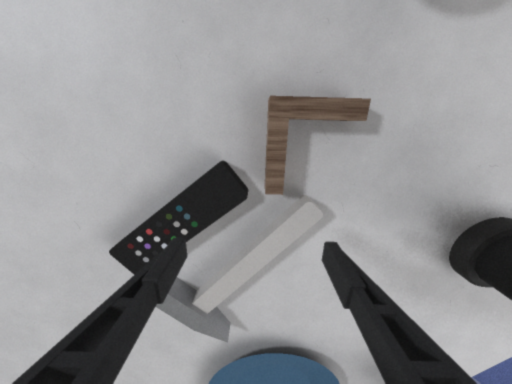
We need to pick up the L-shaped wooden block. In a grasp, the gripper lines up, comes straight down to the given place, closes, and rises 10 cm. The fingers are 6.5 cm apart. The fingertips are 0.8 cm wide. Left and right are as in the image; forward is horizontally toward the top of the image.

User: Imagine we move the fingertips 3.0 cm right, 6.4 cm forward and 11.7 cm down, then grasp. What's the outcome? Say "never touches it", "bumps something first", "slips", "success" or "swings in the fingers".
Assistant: bumps something first

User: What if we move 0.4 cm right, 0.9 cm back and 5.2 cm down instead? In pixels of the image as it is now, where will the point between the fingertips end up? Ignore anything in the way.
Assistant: [261, 216]

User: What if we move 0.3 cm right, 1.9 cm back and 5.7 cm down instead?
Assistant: [259, 225]

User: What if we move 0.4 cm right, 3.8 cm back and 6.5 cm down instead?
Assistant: [260, 240]

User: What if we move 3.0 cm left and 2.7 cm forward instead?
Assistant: [185, 195]
